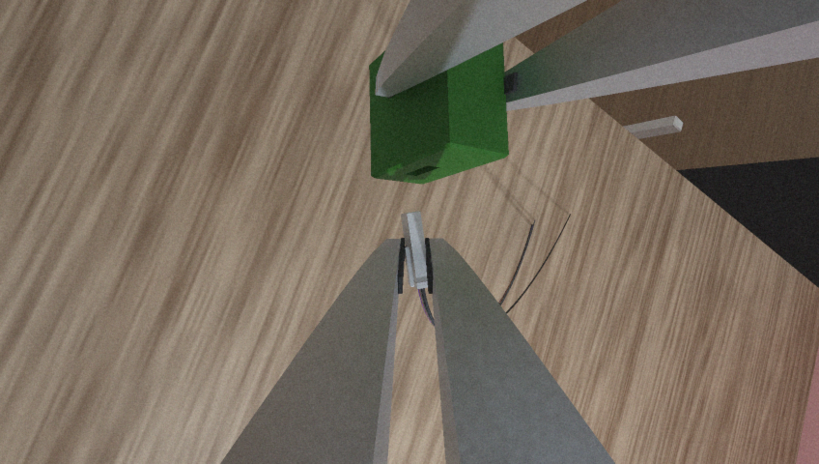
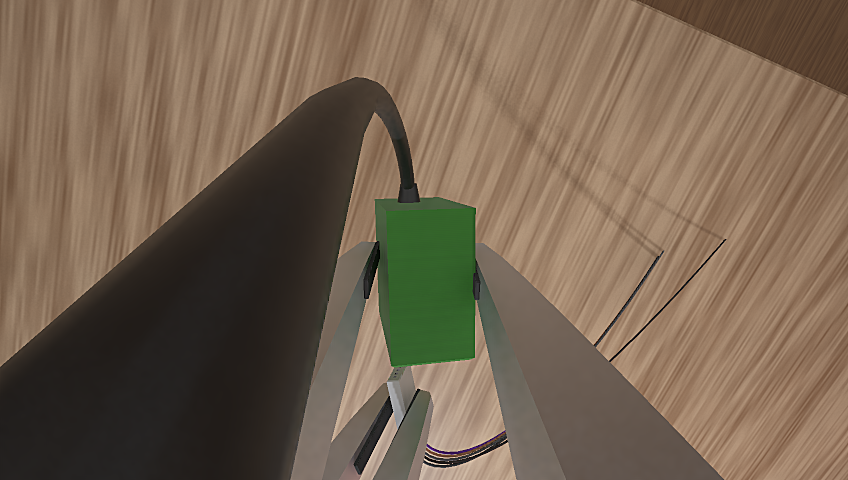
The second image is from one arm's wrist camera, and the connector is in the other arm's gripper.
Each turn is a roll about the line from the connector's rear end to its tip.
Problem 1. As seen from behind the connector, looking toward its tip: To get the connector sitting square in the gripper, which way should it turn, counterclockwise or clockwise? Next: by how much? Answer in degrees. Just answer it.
Counterclockwise, 11°
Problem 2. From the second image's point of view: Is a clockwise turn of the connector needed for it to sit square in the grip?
Yes
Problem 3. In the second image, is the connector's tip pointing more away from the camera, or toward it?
Toward
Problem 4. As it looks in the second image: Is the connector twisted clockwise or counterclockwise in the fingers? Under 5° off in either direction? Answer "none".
Counterclockwise
